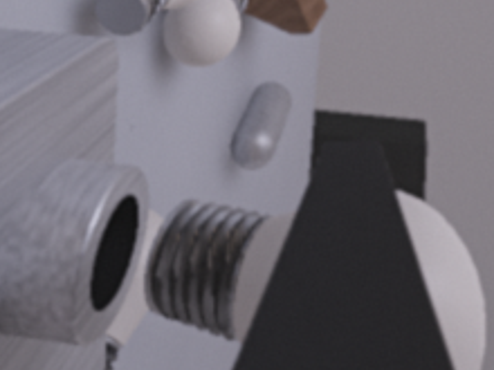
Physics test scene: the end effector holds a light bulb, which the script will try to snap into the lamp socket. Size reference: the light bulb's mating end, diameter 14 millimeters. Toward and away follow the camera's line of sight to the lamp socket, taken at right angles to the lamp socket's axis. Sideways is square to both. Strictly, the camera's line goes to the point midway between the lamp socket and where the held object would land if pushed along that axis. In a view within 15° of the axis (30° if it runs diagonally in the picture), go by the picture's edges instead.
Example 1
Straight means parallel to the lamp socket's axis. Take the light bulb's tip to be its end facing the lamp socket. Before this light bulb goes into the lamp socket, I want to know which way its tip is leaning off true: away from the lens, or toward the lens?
Away from the lens
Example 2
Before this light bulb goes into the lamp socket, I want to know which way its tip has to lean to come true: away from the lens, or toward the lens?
Toward the lens
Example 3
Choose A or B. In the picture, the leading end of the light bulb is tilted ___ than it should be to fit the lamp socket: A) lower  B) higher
B
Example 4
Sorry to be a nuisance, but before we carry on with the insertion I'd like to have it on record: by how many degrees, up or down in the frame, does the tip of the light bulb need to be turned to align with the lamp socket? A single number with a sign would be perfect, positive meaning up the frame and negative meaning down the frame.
-6°
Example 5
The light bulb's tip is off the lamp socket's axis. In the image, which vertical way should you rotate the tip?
Down
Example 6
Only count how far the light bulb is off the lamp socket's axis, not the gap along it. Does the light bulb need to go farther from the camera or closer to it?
Farther from the camera, by 8.0 mm.
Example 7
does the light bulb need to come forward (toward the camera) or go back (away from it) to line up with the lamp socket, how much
back, 8.0 mm
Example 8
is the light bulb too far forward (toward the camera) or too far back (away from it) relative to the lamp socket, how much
too far forward, 8.0 mm
